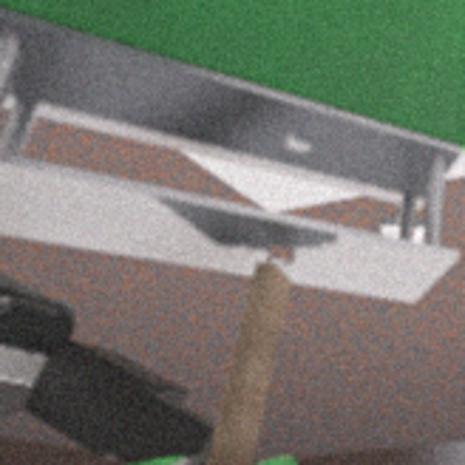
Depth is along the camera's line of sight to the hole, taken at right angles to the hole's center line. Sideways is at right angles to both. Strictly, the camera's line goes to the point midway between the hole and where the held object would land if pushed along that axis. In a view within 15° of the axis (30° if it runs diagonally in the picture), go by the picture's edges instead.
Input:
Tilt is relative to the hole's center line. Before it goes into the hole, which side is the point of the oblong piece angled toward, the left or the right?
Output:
It's angled toward the right.
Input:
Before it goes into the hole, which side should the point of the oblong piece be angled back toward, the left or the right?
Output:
It should be angled back toward the left.
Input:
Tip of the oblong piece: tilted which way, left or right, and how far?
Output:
3° to the right
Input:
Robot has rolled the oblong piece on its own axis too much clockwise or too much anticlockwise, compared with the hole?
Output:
anticlockwise
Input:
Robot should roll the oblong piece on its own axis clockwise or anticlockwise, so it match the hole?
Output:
clockwise
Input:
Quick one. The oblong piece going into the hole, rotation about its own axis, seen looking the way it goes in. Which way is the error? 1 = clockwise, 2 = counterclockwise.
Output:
2
